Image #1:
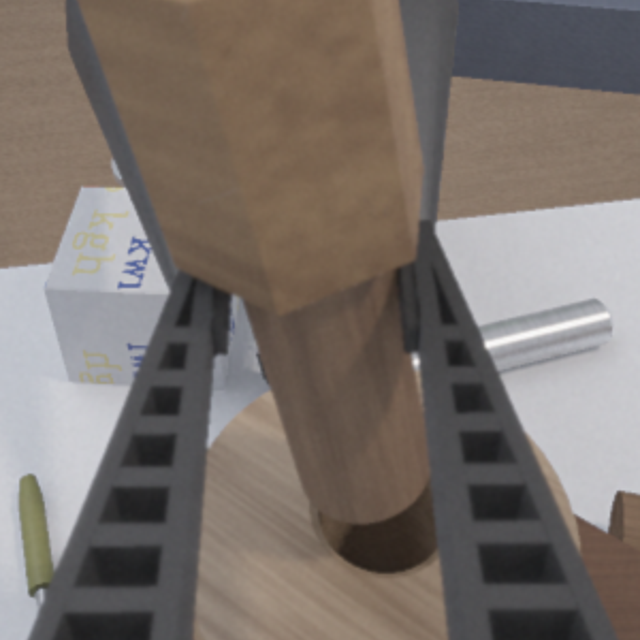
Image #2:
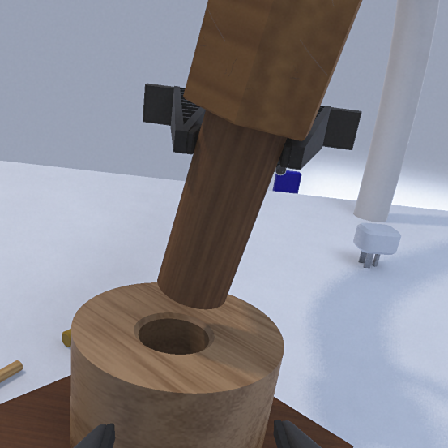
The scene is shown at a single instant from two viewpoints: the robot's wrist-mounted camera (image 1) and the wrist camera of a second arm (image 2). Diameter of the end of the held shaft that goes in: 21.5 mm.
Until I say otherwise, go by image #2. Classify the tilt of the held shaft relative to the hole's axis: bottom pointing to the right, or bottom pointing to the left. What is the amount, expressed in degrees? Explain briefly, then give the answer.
Bottom at (191, 288)
50 mm back along its center line: (246, 122)
If it were straight, that would be at (213, 112)
The difference has a component of 33.4 px to the right
At about 3.95 px/mm, that's 33.4 / 3.95 = 8.5 mm
Its top leans asin(8.5 / 50) = 10° that way, so its bottom points to the left
Answer: 10° left
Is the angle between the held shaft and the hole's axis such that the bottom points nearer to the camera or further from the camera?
Further
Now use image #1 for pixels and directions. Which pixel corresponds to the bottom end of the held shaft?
(364, 463)
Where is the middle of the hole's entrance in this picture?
(382, 506)
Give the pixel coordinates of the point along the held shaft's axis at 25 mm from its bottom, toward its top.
(338, 358)
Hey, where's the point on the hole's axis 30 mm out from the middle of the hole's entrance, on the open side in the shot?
(390, 400)
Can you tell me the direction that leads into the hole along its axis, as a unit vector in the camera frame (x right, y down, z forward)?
[0.02, 0.77, 0.64]
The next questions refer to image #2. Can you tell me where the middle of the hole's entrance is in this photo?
(174, 332)
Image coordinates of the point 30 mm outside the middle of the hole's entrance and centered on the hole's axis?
(184, 241)
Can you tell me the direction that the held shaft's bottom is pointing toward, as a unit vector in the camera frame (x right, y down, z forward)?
[-0.27, 0.83, 0.49]
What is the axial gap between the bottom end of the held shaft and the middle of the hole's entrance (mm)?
15.3
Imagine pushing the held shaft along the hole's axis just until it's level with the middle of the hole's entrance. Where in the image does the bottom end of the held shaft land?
(186, 332)
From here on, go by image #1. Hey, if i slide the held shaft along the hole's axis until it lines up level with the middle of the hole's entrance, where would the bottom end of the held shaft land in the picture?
(361, 513)
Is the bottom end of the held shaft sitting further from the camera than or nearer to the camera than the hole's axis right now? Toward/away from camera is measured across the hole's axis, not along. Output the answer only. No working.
Nearer
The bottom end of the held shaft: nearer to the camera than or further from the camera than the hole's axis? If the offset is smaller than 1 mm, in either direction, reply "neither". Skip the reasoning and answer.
Nearer
